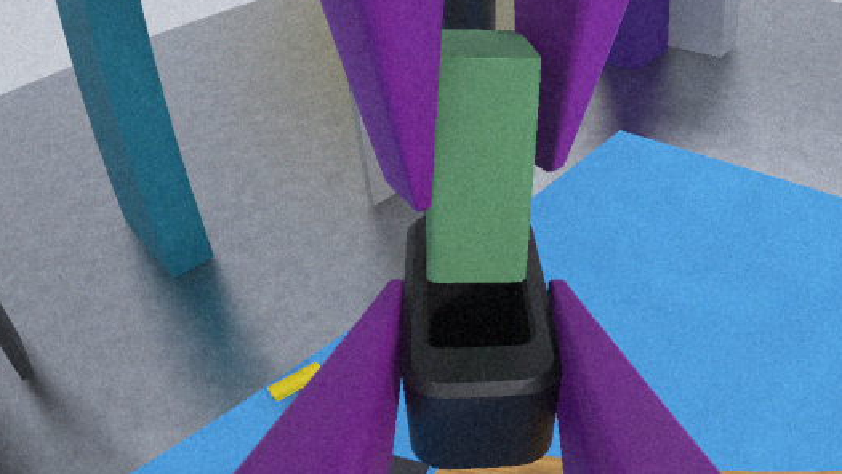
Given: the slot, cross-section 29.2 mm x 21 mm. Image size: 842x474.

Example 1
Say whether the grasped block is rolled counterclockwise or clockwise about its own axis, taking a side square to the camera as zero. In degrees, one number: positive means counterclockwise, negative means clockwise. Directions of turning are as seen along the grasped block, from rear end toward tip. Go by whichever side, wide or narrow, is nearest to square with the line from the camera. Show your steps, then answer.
Across its tip, its midline runs from (426,249) to (517,248)
Square to the camera, that would run from (426,247) to (518,250)
So it's rolled about 5° counterclockwise
Answer: 5
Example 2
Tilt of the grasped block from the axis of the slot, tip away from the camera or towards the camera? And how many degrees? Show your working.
If it were straight, the grasped block would be seen about 52° from end-on
It's seen about 60° from end-on
Its rear end leans 60 - 52 = 8° away from the camera, so its tip points towards the camera
Answer: Towards, 8°
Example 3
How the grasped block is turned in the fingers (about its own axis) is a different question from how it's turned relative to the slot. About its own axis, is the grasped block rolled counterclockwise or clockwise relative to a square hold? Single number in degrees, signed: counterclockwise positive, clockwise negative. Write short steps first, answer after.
Across its tip, its midline runs from (426,249) to (517,248)
Square in the fingers, that would run from (432,260) to (509,237)
So it's rolled about 29° clockwise
Answer: -29
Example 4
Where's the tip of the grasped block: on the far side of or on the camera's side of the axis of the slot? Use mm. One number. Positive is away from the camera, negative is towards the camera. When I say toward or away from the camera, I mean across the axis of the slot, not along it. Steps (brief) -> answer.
Tip at (472,248), slot at (475,295)
Gap along the axis ≈ 6.1 mm
Pushed straight in, it lands at (472,269)
Its miss has a component of 25.2 px away from the camera
Scale that way ≈ 2.94 px/mm
Offset = 25.2 / 2.94 = 8.6 mm
Answer: 8.6
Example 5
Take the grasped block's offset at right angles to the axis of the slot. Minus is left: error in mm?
-0.8 mm
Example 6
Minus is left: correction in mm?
0.8 mm
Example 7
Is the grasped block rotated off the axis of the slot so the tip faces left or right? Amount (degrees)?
Left, 2°
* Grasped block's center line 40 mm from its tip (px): (478,71)
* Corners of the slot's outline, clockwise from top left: (426,254), (516,251), (533,340), (427,345)
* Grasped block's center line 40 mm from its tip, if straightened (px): (472,80)
